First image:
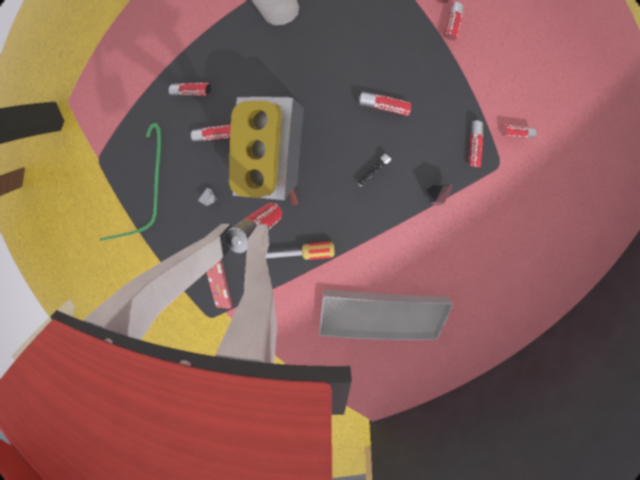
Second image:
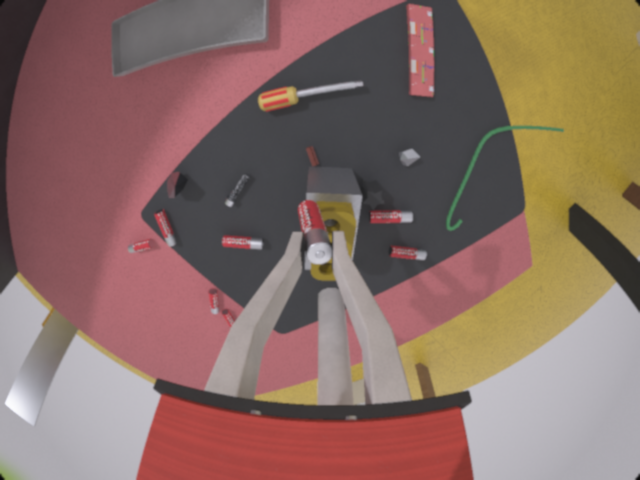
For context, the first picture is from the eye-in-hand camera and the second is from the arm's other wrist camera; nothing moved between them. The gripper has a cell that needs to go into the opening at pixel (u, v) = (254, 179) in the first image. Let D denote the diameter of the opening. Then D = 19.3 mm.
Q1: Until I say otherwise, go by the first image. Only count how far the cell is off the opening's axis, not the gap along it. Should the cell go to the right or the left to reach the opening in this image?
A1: The left

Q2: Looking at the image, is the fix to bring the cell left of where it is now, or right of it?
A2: The fix is to bring it left.

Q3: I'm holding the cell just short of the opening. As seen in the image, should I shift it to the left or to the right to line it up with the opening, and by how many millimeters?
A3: To the left, 19.6 mm

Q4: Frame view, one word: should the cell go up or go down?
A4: up

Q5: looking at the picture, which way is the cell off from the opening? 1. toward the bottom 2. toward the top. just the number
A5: 1

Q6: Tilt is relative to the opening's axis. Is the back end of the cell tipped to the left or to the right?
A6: left

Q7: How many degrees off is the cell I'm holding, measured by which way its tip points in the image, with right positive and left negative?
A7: 9°

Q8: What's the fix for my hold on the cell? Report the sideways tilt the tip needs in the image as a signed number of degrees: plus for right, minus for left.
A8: -9°
